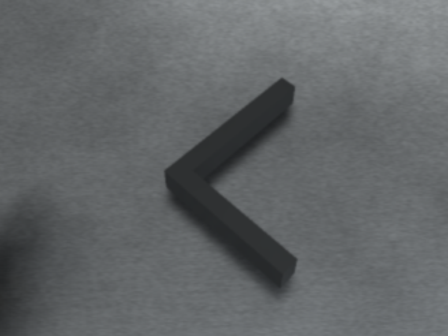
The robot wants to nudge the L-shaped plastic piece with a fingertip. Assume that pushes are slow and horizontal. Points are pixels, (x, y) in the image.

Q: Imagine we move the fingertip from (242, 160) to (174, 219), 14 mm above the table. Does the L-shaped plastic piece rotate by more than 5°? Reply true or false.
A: false
